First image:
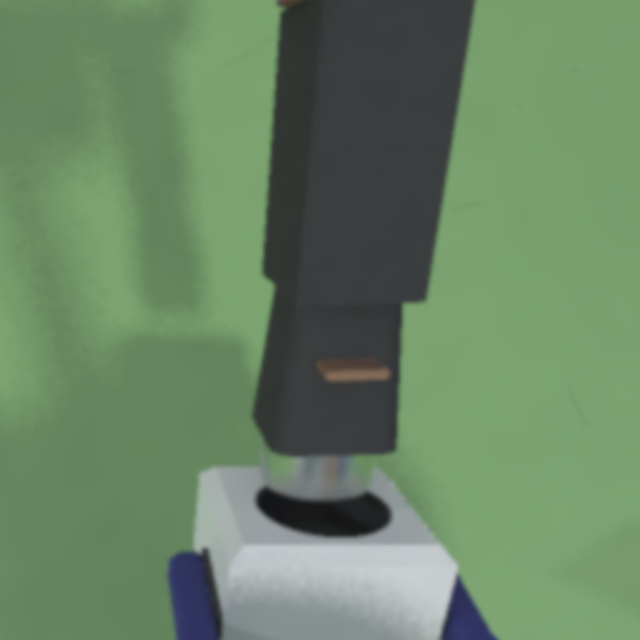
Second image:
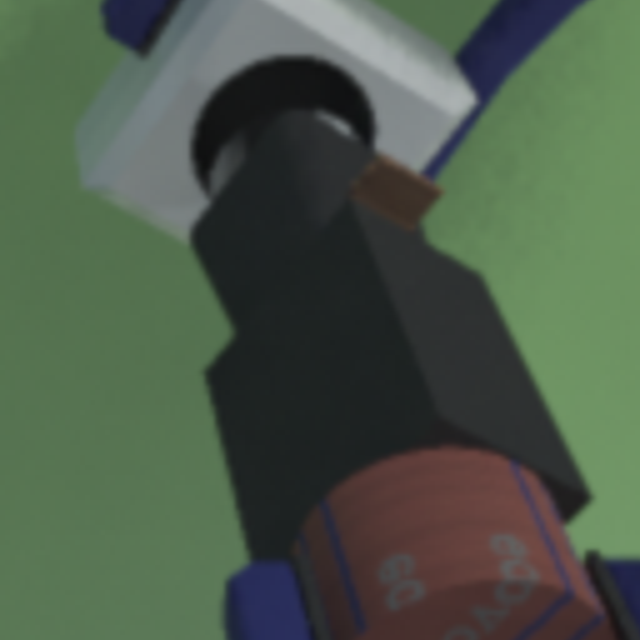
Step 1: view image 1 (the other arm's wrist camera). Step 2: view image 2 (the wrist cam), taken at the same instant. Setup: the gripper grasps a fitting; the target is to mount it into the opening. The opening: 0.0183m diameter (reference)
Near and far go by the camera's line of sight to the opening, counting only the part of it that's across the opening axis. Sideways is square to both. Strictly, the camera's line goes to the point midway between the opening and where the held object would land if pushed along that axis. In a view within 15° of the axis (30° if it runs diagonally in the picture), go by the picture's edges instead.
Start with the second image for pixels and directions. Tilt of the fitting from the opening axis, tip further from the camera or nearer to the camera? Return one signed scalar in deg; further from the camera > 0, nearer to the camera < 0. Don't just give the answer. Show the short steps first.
If it were straight, the fitting would be seen about 29° from end-on
It's seen about 31° from end-on
Its back end leans 31 - 29 = 2° further from the camera, so its tip points nearer to the camera
So: -2

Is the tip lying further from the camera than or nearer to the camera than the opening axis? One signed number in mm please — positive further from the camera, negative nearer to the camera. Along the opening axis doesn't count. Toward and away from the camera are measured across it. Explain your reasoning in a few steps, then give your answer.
The second image: tip at (286, 176), opening at (283, 143)
The first image: tip at (314, 479), opening at (322, 505)
Let g be the gap along the axis, d the offset away from the second image's camera, and s the offset to the right in the second image
s ≈ -0.8 mm
In the second image it looks 3.3 mm out along the axis: 0.46 g + 0.89 d = 3.3
In the first image it looks 3.7 mm out along the axis: 0.9 g + 0.12 d - 0.42 s = 3.7
Solving: g = 3.5 mm, d = 1.9 mm
So: 1.9
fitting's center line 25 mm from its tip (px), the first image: (334, 308)
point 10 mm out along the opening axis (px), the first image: (332, 443)
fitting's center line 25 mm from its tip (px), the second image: (334, 307)
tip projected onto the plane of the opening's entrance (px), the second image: (281, 161)
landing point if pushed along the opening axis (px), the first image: (311, 500)

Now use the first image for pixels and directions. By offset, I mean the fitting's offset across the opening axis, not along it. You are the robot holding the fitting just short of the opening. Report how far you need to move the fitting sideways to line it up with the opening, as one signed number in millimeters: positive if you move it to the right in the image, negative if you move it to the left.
+1.6 mm
